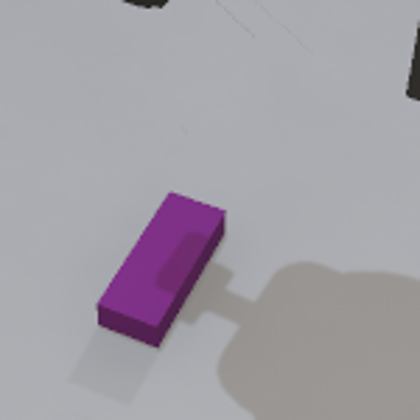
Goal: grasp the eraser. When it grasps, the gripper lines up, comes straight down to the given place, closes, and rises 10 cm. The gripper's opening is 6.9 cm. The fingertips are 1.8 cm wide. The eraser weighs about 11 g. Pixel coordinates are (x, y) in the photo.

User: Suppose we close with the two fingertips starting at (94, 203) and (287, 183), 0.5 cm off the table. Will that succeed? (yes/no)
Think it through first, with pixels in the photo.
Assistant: Way in: clear.
The fingers overlap it by 0.7 cm from their tips.
They only catch its edge, so the first finger pushes it aside.
Answer: no
